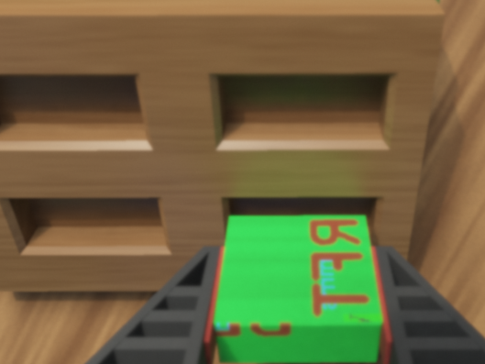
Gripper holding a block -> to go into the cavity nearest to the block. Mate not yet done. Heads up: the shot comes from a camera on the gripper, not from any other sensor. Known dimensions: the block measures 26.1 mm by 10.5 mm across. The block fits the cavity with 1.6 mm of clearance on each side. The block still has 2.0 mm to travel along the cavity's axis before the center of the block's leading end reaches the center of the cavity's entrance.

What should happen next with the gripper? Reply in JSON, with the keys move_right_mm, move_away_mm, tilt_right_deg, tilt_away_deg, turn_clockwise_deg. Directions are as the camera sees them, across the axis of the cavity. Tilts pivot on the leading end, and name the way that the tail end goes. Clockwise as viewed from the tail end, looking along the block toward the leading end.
{"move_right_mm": 1.1, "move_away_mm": 0.0, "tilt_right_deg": 0, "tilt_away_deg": 0, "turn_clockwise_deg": 0}
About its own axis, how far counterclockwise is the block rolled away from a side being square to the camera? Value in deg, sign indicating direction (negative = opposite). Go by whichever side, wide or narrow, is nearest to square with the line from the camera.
0
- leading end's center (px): (297,234)
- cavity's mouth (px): (302,226)
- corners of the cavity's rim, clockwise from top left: (227,201), (377,201), (372,249), (232,250)
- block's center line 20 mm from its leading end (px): (298,328)
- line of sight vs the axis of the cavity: 47°
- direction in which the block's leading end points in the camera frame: [-0.01, -0.50, 0.87]
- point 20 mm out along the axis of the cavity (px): (304,317)
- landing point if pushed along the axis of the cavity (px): (297,226)
